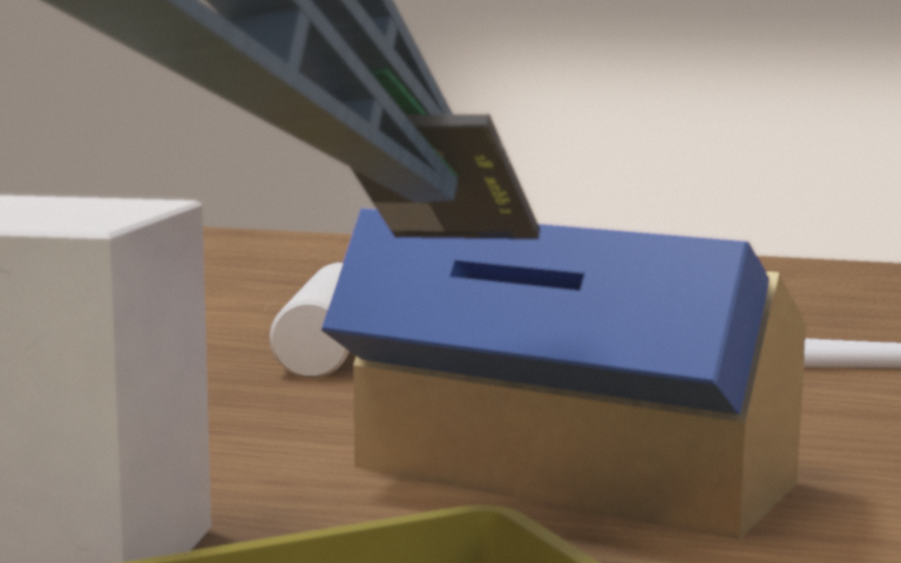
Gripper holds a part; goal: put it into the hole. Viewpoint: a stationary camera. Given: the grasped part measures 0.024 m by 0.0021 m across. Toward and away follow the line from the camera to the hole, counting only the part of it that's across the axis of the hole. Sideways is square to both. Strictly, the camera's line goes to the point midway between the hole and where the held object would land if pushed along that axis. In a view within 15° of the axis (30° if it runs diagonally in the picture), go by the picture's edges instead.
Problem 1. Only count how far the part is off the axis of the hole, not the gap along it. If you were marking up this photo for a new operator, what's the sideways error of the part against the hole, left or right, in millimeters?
Left, 1 mm
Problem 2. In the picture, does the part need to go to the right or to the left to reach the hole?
It needs to go to the right.
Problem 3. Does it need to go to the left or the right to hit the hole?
right
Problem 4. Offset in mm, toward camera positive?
1 mm
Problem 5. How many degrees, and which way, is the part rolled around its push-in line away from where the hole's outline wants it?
9° counterclockwise.
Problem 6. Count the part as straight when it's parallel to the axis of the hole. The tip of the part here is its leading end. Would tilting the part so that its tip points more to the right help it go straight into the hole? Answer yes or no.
yes
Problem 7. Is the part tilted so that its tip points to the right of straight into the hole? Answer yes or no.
no
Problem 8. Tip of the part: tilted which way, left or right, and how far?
9° to the left
